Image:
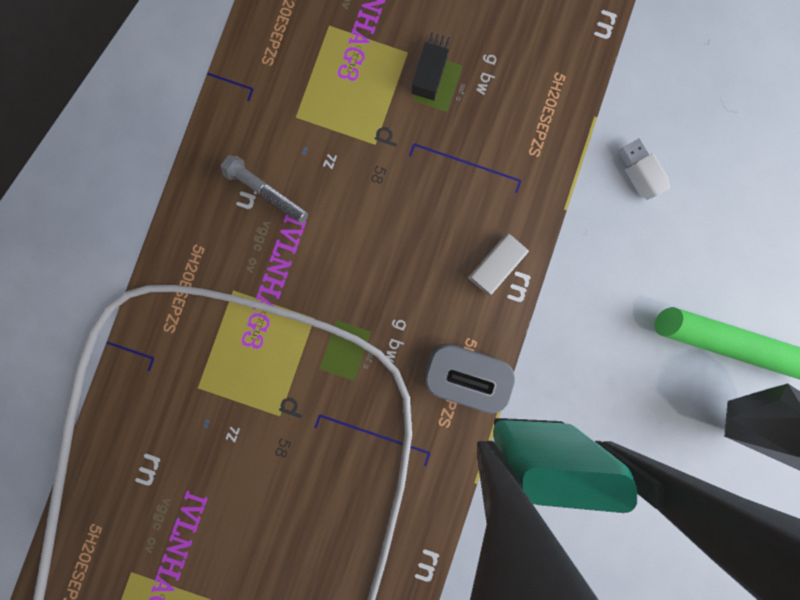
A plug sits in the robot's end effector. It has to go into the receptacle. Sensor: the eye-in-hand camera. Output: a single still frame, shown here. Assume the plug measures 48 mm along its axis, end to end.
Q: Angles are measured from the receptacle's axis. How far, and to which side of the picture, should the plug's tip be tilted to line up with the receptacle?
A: 9.8° to the left
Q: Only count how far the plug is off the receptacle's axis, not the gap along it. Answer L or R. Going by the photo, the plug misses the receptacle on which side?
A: R
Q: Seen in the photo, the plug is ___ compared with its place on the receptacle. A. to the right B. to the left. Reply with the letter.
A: A
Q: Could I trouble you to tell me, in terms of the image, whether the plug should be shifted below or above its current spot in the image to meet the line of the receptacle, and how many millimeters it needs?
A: Above, 6.2 mm
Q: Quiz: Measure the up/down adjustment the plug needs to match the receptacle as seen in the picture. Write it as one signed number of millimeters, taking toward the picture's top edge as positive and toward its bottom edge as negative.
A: +6.2 mm
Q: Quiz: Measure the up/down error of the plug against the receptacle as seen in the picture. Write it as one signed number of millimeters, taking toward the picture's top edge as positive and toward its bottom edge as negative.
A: -6.2 mm
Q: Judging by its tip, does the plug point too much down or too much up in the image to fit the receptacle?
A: down
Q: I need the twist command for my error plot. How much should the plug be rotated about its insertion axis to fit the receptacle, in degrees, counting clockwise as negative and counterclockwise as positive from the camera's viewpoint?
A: -17.6°
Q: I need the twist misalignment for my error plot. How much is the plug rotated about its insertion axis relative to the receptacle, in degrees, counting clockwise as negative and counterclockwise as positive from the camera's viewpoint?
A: 17.6°
